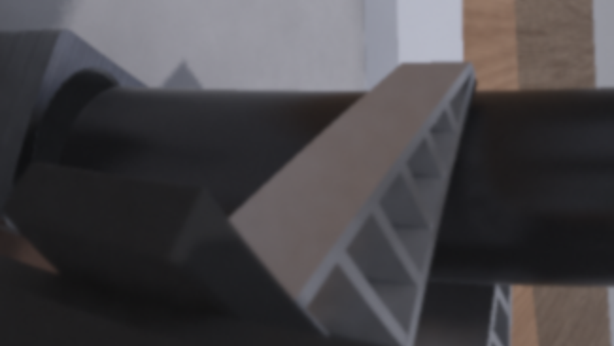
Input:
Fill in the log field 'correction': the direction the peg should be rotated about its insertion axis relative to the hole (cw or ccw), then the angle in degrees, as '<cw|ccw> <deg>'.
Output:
ccw 22

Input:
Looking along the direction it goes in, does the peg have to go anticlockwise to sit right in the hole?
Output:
Yes

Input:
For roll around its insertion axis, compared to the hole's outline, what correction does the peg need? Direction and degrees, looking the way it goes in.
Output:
Counterclockwise 22°

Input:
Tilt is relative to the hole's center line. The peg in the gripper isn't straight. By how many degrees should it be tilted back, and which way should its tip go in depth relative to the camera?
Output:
4°, tip away from the camera

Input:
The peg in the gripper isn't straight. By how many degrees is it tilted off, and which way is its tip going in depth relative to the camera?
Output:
4°, tip toward the camera
